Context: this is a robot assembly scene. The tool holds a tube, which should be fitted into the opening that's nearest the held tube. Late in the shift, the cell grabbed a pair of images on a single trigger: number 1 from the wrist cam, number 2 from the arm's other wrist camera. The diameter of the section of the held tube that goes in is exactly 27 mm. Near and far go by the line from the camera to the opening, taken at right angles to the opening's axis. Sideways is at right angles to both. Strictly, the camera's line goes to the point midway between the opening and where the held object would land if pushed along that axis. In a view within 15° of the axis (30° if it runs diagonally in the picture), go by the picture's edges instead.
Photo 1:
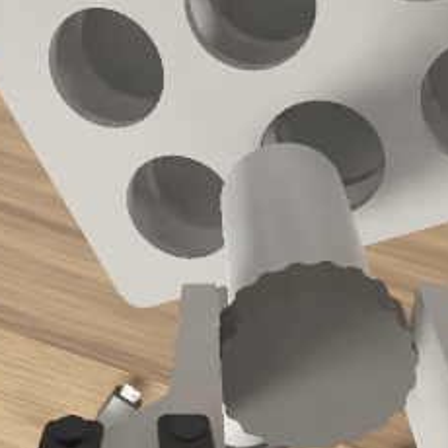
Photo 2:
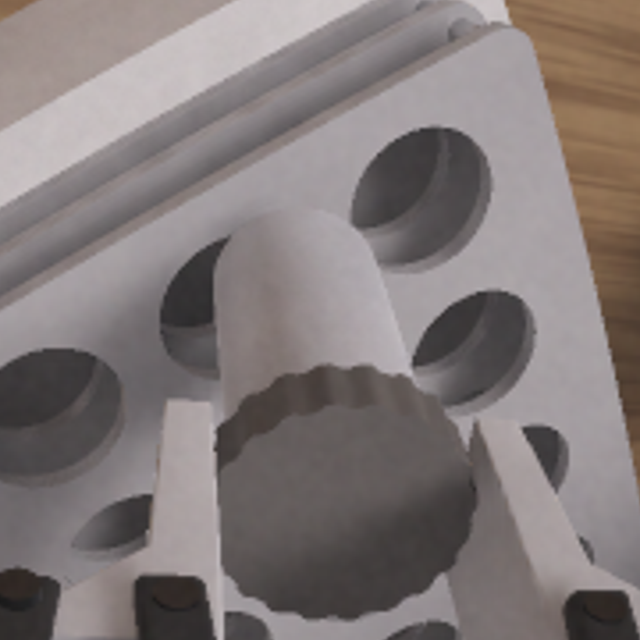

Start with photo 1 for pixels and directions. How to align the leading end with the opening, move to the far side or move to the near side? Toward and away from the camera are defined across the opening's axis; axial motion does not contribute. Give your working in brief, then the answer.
Photo 1: leading end at (281, 196), opening at (321, 160)
Photo 2: leading end at (295, 280), opening at (238, 308)
Let g be the gap along the axis, d the offset away from photo 1's camera, and s the offset to the right in photo 1
s ≈ -4.5 mm
In photo 1 it looks 10.6 mm out along the axis: 0.46 g + 0.89 d + 0.02 s = 10.6
In photo 2 it looks 2.0 mm out along the axis: 0.59 g - 0.45 d - 0.67 s = 2.0
Solving: g = 5.3 mm, d = 9.3 mm
=> Near side
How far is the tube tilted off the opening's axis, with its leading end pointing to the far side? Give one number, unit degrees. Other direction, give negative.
+7
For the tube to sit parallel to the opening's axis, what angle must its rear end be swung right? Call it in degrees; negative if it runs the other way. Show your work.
Leading end at (281, 196)
50 mm back along its center line: (307, 330)
If it were straight, that would be at (218, 325)
The difference has a component of 82.6 px right
At about 5.66 px/mm, that's 82.6 / 5.66 = 14.6 mm
Its rear end leans asin(14.6 / 50) = 17° that way, so its leading end points left
=> -17
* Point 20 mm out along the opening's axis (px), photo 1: (302, 202)
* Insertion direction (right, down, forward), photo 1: [0.31, -0.54, 0.78]
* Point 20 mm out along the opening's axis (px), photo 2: (285, 369)
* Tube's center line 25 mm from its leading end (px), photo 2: (311, 359)
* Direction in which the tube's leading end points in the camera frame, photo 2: [0.00, -0.56, 0.83]
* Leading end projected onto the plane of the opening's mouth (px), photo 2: (282, 265)
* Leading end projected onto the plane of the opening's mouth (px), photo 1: (286, 186)
